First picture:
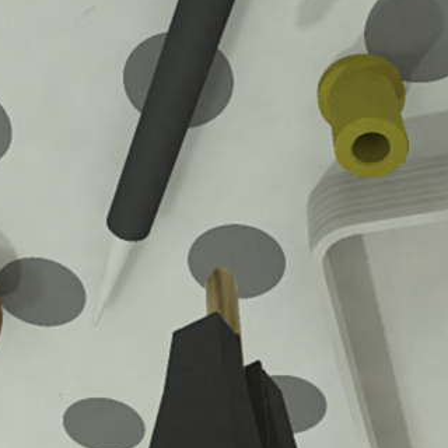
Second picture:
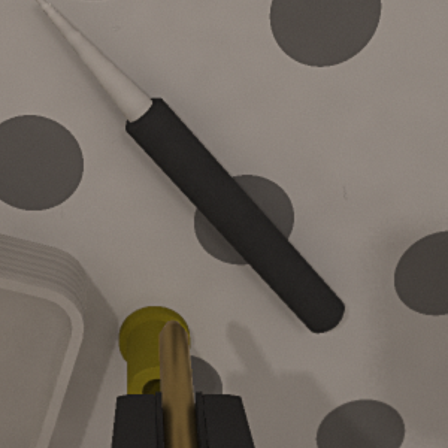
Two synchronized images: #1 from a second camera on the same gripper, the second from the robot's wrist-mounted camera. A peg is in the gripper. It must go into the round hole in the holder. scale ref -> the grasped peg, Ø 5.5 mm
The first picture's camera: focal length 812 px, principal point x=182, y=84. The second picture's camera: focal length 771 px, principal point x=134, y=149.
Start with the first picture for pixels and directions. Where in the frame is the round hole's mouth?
x=371, y=149

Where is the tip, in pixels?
x=220, y=272

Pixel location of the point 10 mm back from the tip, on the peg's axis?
x=222, y=312

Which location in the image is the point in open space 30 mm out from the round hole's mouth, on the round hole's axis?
x=393, y=258

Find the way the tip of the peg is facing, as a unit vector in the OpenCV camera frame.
[0.00, -0.46, 0.89]

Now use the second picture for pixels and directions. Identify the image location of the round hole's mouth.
x=157, y=393

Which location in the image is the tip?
x=172, y=325

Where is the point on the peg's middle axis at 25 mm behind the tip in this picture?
x=179, y=430

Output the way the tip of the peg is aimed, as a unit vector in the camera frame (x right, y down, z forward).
[0.00, -0.46, 0.89]

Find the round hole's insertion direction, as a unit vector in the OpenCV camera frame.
[-0.01, -0.37, 0.93]

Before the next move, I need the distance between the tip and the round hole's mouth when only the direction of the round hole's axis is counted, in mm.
18.9 mm

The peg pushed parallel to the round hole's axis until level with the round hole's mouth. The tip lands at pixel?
x=167, y=273

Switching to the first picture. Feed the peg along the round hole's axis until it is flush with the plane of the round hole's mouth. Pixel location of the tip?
x=225, y=206

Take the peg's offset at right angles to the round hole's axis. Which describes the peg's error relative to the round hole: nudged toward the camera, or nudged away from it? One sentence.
It's nudged away from the camera.

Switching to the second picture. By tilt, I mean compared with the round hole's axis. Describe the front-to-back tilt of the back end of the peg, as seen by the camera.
Leaning away from the camera

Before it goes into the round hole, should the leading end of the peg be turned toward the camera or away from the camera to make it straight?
away

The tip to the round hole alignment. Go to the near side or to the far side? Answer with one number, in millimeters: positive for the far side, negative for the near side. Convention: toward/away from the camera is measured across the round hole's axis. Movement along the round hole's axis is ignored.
30.5

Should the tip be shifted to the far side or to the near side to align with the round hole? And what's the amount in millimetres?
Far side, 30.5 mm
